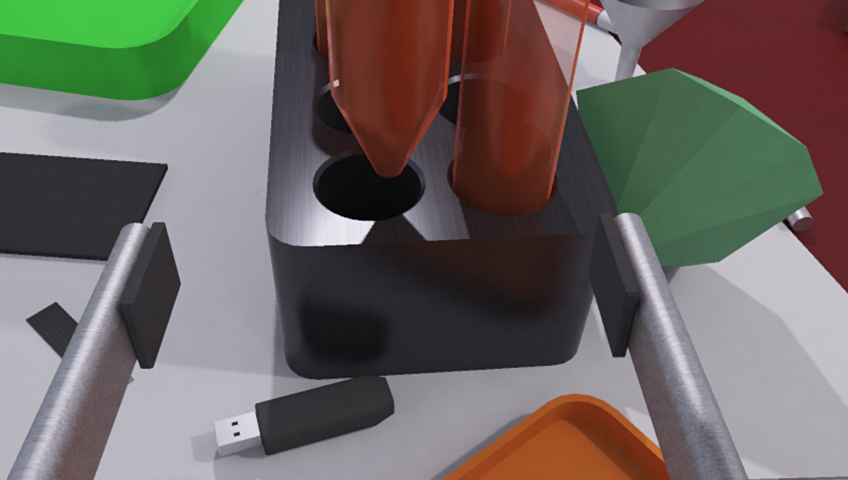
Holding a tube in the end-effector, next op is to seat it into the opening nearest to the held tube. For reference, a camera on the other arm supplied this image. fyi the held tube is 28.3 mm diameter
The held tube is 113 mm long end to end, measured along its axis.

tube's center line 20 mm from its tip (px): (389, 106)
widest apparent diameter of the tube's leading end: 27 px
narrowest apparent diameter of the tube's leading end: 17 px
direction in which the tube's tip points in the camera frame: [-0.04, 0.71, 0.71]
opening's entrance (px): (369, 182)
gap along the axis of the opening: 10 mm
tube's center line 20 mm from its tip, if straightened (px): (389, 106)
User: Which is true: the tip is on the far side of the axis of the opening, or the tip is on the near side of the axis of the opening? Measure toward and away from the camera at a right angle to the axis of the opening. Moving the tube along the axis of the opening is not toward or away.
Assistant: near side
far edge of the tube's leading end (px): (388, 160)
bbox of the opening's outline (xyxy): [317, 150, 421, 218]
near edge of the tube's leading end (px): (388, 177)
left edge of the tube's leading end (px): (375, 168)
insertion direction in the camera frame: [-0.04, 0.71, 0.71]
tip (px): (388, 168)
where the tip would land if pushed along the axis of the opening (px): (388, 196)
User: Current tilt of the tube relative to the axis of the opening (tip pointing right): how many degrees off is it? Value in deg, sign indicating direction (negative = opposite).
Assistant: 0
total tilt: 0°
